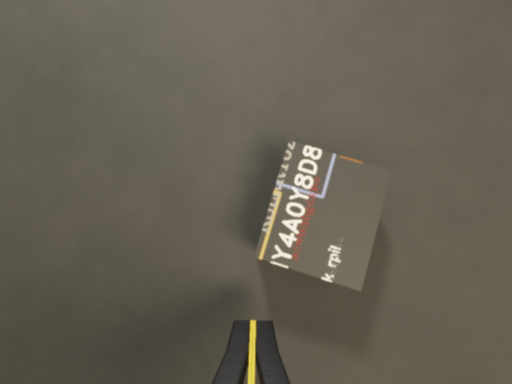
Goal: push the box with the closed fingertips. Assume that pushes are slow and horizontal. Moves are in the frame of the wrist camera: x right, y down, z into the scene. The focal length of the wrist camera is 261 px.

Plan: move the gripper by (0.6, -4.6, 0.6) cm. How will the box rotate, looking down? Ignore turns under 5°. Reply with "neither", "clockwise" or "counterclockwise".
clockwise
